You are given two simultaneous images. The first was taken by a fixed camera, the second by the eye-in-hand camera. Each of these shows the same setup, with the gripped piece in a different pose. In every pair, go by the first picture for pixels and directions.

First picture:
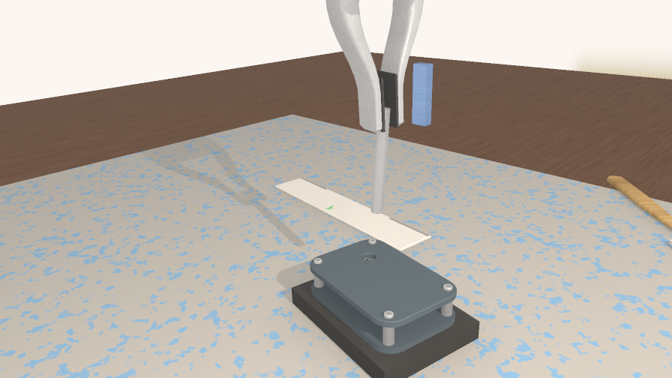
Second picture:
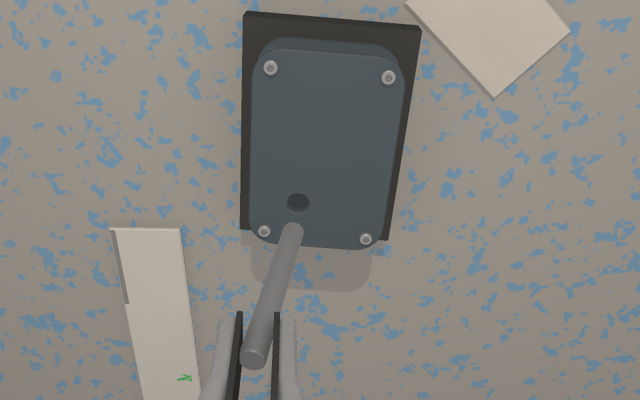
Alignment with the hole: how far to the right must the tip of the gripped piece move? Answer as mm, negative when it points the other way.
-4.0

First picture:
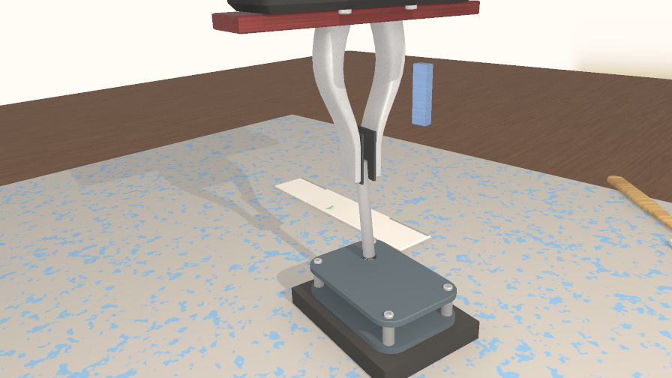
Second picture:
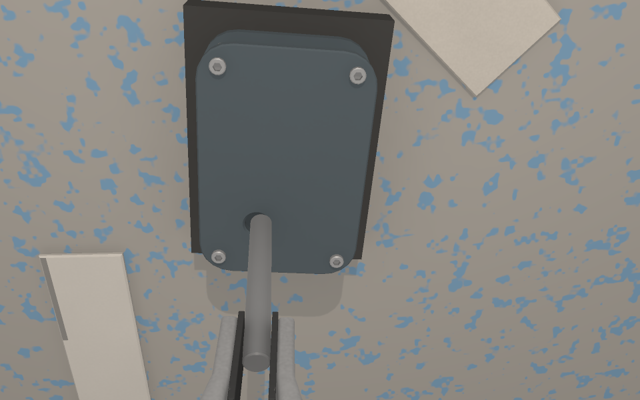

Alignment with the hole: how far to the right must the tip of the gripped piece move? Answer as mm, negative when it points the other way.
-0.1

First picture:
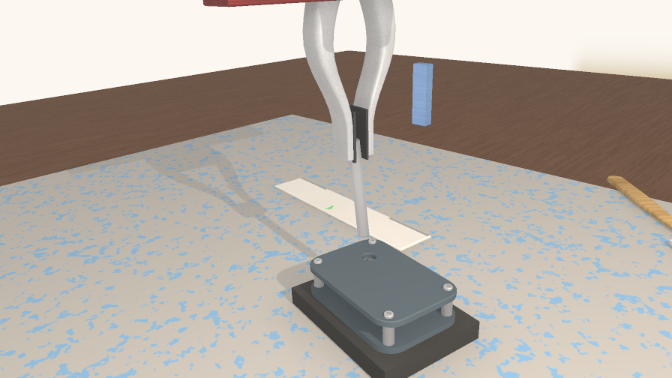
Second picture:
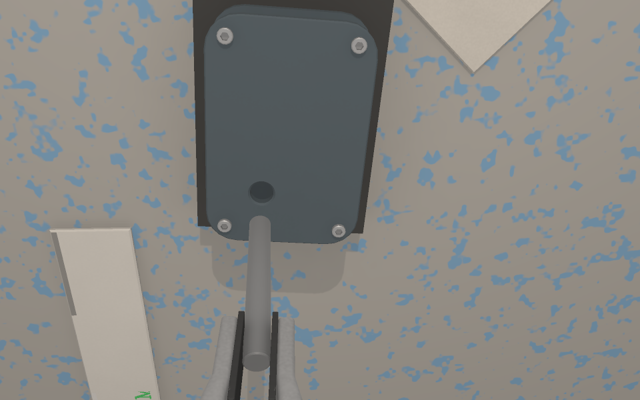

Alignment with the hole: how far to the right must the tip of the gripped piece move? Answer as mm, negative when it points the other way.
2.6

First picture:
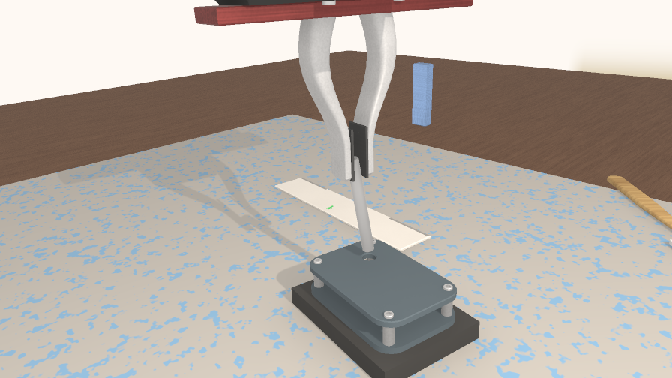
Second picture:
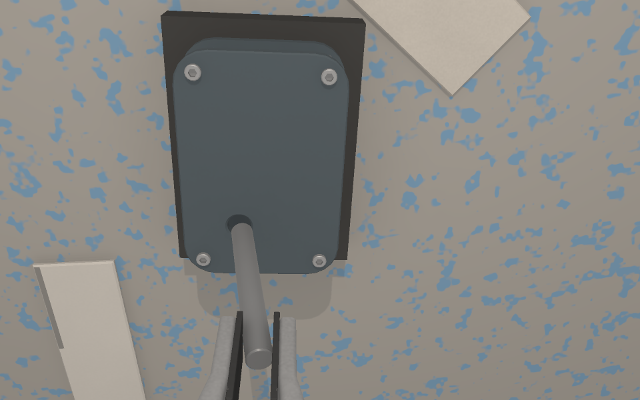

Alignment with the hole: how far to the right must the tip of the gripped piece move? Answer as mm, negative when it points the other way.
0.2

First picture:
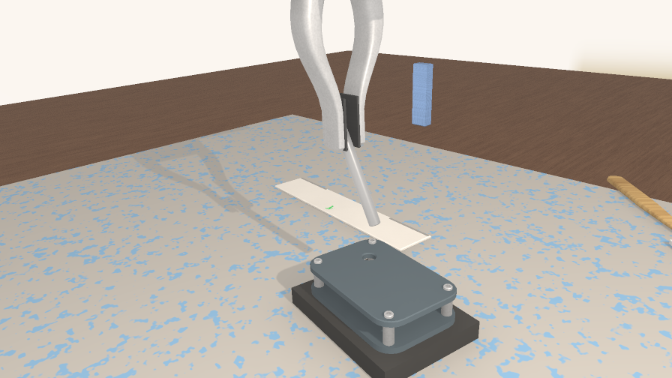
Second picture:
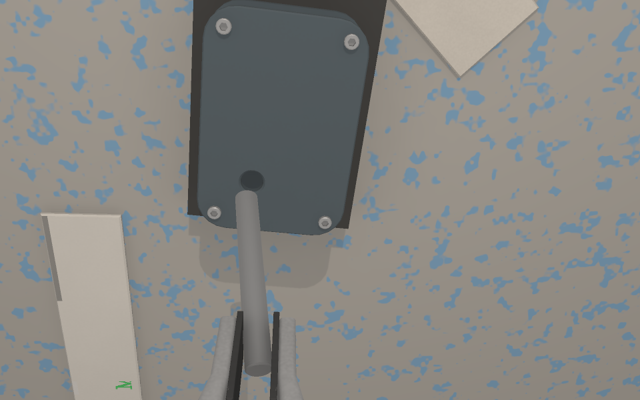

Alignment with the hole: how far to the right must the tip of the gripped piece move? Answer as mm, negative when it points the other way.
-3.2

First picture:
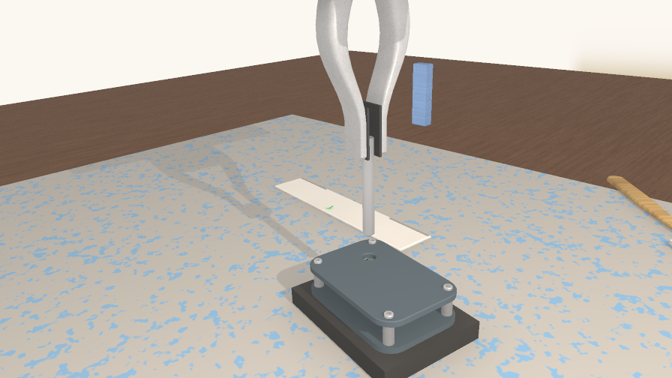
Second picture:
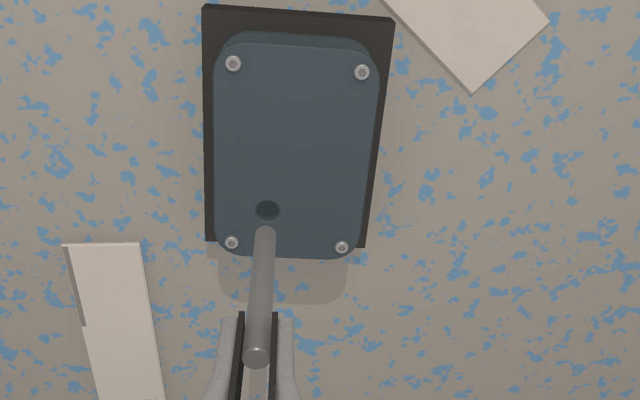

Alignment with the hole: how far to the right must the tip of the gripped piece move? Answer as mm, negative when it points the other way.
0.0
